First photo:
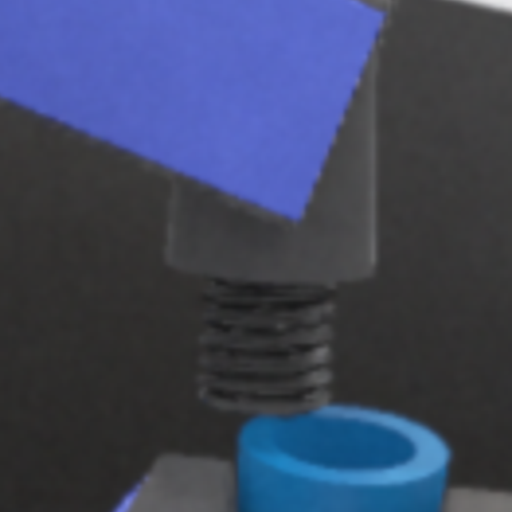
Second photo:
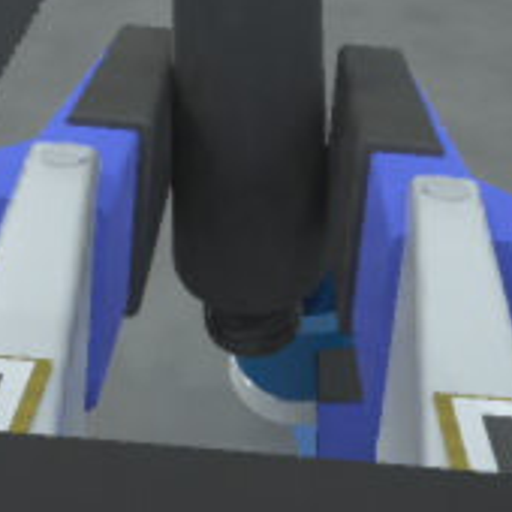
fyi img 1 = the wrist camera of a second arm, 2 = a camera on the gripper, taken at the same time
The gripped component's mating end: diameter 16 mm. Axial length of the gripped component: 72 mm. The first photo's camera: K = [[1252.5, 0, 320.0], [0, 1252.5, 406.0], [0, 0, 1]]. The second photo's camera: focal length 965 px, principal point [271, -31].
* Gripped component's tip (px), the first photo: [264, 400]
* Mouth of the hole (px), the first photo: [344, 442]
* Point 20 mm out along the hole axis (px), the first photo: [362, 268]
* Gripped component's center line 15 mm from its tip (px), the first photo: [269, 274]
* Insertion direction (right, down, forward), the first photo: [-0.09, 0.94, 0.34]
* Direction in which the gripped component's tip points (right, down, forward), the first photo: [-0.06, 0.97, 0.25]
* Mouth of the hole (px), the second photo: [306, 277]
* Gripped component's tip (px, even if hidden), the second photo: [253, 318]
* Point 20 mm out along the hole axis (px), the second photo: [319, 187]
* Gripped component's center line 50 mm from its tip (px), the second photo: [248, 69]
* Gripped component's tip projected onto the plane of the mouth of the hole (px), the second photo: [253, 322]
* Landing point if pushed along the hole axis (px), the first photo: [263, 406]
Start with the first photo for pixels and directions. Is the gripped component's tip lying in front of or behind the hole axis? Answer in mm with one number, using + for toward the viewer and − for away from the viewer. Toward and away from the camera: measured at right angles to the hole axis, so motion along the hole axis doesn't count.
-9.3
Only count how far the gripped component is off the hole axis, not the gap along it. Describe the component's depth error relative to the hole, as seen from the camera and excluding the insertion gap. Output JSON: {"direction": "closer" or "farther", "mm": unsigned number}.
{"direction": "farther", "mm": 9.3}
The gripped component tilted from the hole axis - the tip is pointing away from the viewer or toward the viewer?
Toward
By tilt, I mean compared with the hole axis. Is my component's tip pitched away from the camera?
No.
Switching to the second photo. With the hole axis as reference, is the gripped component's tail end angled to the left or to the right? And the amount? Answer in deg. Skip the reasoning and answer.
Left, 5 deg
